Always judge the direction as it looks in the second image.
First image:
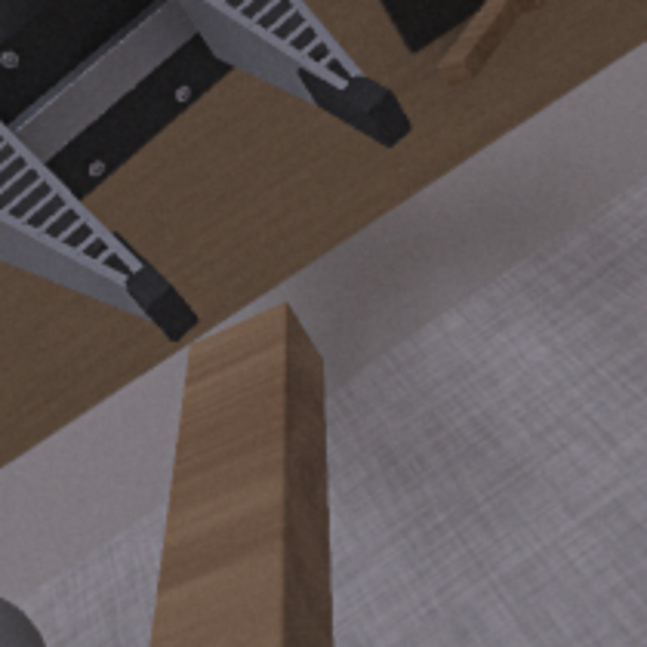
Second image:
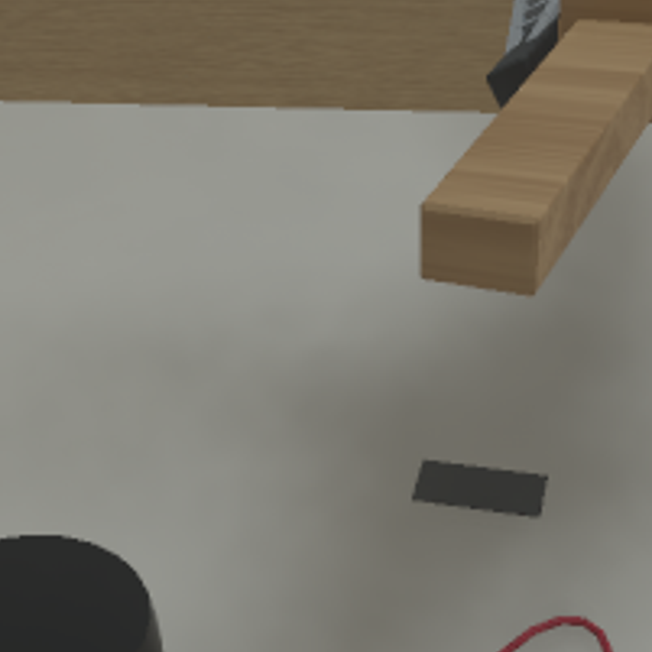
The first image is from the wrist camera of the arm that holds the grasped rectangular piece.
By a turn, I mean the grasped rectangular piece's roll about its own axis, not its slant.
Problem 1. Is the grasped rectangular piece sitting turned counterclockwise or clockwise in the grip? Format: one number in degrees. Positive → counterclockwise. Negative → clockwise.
-30
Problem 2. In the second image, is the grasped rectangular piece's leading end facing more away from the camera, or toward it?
Toward
